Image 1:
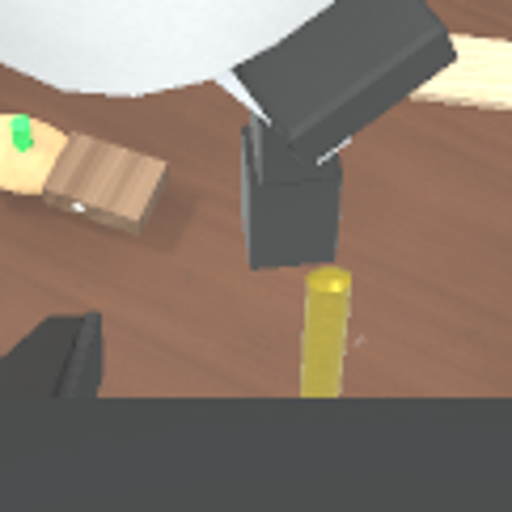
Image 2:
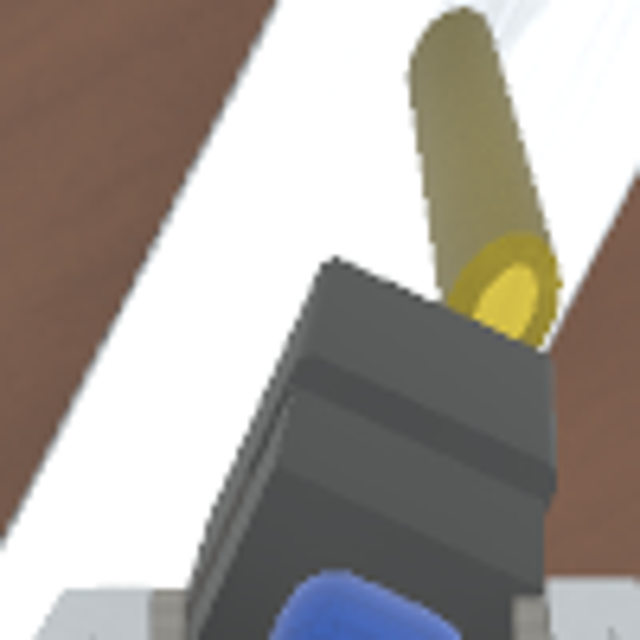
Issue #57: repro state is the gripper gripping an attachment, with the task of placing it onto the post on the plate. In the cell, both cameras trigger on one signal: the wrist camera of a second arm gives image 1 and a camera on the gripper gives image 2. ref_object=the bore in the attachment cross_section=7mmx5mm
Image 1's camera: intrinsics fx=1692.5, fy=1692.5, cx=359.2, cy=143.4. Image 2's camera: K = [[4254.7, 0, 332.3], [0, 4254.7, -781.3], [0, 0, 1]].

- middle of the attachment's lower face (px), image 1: [288, 236]
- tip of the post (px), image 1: [329, 275]
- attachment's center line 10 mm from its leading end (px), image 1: [290, 195]
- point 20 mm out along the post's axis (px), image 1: [336, 201]
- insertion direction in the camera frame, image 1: [-0.06, 0.56, 0.83]
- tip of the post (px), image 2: [503, 312]
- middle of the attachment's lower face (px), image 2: [380, 445]
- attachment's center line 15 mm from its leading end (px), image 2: [366, 536]
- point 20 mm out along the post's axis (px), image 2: [528, 430]
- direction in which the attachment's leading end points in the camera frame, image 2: [0.04, 0.07, 1.00]
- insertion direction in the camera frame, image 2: [-0.01, 0.04, 1.00]
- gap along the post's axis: 6.5 mm
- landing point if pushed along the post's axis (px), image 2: [377, 406]
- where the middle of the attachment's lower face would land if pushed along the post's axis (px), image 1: [287, 260]
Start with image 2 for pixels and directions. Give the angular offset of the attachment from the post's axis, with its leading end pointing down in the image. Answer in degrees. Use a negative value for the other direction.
1.4
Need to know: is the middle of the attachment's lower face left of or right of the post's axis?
left
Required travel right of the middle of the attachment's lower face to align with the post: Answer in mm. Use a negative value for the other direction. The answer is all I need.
5.2
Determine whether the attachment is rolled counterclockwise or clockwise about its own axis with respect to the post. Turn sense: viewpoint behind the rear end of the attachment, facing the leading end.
counterclockwise
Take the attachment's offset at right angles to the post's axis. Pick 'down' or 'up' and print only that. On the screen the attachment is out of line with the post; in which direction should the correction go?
up
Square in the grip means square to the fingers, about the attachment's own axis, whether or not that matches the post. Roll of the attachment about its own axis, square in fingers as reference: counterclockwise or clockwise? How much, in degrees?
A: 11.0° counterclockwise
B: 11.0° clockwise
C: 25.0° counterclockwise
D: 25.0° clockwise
D
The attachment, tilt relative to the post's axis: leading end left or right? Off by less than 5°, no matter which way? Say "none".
none
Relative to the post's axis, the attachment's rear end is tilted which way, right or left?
left
